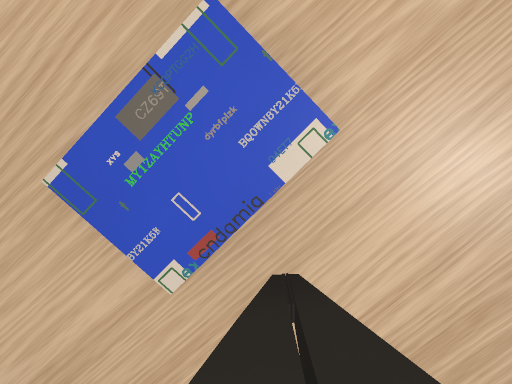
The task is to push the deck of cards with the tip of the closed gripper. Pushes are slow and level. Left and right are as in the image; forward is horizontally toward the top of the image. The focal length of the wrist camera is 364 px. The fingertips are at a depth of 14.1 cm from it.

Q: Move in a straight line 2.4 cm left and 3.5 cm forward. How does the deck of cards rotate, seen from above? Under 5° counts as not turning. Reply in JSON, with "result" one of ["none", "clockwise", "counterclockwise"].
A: {"result": "none"}

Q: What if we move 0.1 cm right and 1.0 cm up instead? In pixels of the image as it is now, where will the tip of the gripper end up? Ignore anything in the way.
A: (289, 292)
